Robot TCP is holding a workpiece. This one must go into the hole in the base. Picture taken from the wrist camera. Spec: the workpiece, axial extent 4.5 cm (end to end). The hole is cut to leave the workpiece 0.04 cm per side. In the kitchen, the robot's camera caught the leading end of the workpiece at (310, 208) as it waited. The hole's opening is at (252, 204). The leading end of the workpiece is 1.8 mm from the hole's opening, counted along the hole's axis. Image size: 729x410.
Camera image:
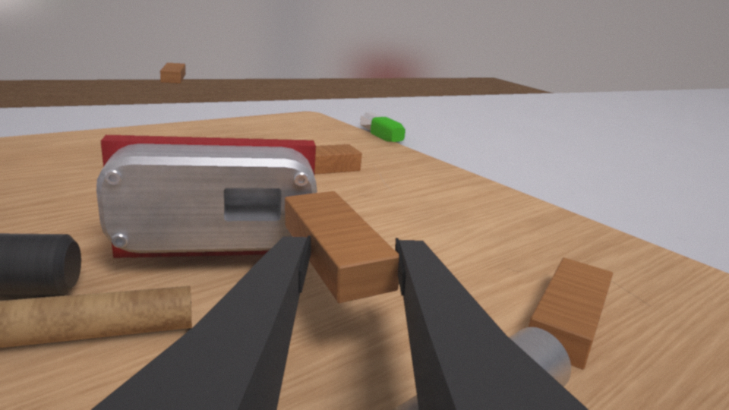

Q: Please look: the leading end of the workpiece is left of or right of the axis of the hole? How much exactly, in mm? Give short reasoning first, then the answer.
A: Leading end at (310, 208), hole at (252, 204)
Gap along the axis ≈ 1.8 mm
Pushed straight in, it lands at (309, 206)
Its miss has a component of 55.8 px right
Scale that way ≈ 3.27 px/mm
Offset = 55.8 / 3.27 = 17.1 mm
Answer: 17.1 mm right
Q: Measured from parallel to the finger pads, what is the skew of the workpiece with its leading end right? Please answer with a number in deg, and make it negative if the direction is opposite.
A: -24
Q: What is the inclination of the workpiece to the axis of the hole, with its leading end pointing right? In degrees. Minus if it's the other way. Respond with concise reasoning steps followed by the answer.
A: Leading end at (310, 208)
30 mm back along its center line: (346, 251)
If it were straight, that would be at (323, 254)
The difference has a component of 23.6 px right
At about 3.83 px/mm, that's 23.6 / 3.83 = 6.2 mm
Its tail end leans asin(6.2 / 30) = 12° that way, so its leading end points left
Answer: -12
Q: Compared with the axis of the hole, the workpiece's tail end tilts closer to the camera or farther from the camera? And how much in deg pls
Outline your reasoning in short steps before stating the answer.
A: Leading end at (310, 208)
30 mm back along its center line: (346, 251)
If it were straight, that would be at (323, 254)
The difference has a component of 2.9 px farther from the camera
At about 3.35 px/mm, that's 2.9 / 3.35 = 0.9 mm
Its tail end leans asin(0.9 / 30) = 2° that way, so its leading end points closer to the camera
Answer: 2° farther
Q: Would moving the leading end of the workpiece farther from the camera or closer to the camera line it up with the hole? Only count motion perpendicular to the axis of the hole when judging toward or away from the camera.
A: closer
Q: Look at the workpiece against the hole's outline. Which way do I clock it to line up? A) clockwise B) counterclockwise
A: A
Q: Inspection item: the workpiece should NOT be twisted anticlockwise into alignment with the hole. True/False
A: True
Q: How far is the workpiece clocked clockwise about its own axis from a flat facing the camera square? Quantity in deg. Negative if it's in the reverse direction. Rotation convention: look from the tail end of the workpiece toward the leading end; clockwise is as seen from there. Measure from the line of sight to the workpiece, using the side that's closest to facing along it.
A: 36
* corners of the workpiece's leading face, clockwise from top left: (285, 197), (333, 191), (333, 218), (286, 225)
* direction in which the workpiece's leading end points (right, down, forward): [-0.40, -0.38, 0.83]
